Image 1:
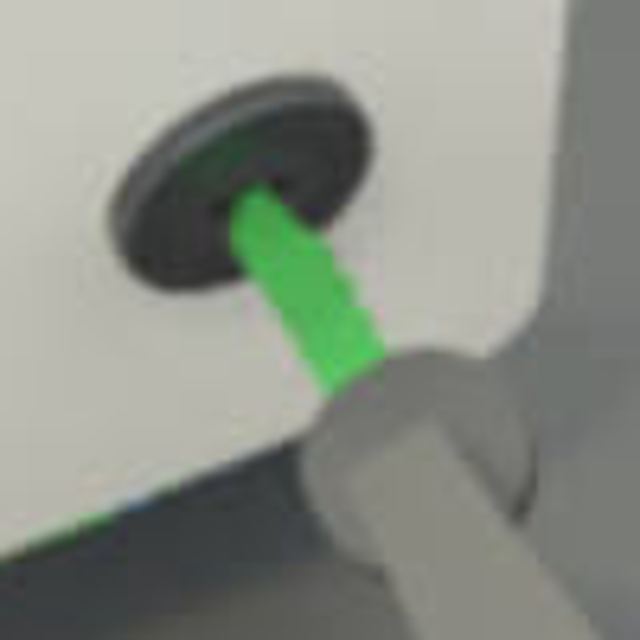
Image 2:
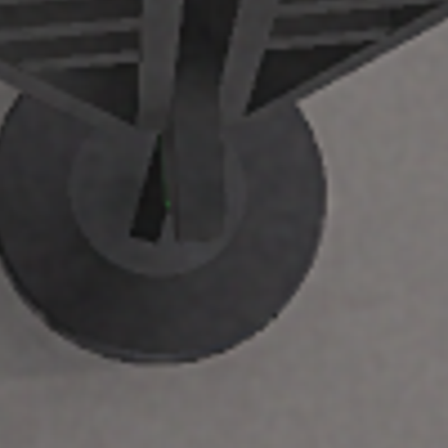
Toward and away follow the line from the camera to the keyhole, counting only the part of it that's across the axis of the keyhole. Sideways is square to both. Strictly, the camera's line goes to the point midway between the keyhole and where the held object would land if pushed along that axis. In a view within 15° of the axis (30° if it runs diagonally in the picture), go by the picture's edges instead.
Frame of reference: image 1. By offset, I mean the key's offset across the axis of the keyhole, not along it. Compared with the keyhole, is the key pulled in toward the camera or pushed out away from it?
Pulled in

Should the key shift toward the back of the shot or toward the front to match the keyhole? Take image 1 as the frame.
Toward the back

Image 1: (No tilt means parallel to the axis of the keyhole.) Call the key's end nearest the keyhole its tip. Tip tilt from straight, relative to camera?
5° toward the camera.

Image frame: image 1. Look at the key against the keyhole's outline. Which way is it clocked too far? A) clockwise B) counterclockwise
B

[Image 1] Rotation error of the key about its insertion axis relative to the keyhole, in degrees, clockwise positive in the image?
-21

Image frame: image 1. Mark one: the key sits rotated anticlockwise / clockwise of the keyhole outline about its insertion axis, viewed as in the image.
anticlockwise
